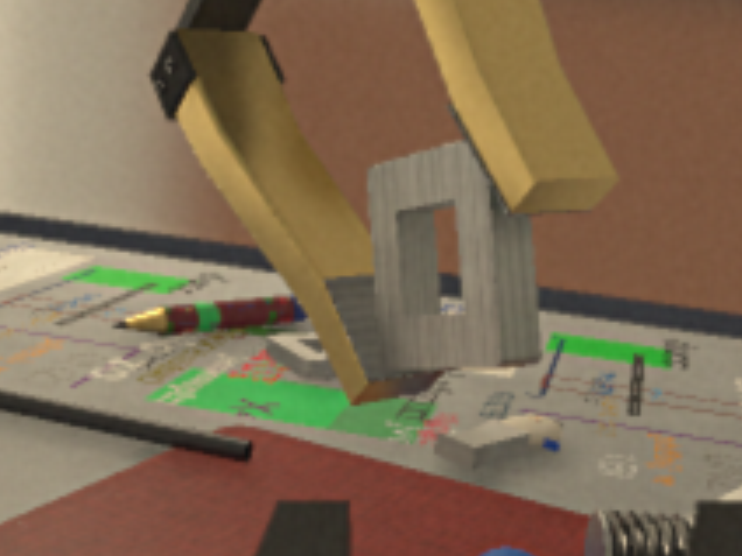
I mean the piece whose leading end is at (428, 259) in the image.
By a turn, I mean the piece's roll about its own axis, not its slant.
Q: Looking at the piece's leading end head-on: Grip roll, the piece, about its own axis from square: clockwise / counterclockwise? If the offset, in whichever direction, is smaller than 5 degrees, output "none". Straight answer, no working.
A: clockwise
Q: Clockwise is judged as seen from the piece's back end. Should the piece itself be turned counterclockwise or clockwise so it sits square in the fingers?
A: clockwise
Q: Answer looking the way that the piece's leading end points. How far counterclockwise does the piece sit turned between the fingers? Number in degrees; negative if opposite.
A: 31
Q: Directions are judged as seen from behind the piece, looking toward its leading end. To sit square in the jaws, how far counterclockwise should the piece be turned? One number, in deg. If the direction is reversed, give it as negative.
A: -31
